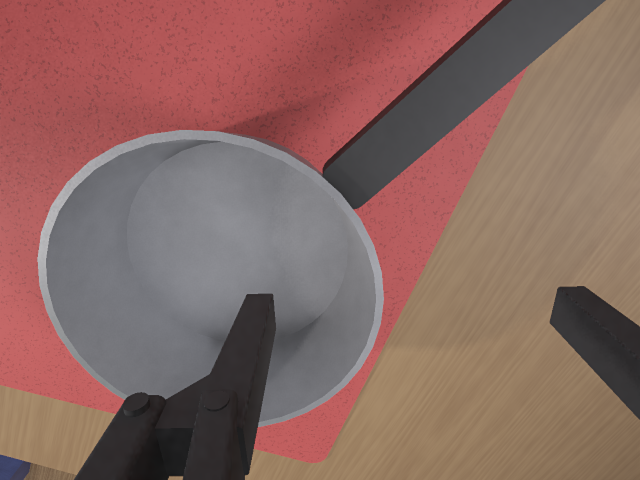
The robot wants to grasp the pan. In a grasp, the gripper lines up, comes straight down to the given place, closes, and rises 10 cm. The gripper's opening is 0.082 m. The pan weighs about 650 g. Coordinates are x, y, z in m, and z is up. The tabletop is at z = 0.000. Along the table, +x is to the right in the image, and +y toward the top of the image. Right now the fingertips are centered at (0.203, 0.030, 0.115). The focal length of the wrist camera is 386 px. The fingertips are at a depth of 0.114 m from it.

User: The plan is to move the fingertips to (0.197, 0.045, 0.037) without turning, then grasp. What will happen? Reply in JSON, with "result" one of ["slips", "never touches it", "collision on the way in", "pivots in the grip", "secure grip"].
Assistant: {"result": "pivots in the grip"}

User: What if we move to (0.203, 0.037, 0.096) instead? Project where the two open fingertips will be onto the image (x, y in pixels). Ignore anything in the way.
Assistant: (279, 263) and (526, 256)

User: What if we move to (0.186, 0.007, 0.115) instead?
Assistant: (225, 373) and (482, 368)
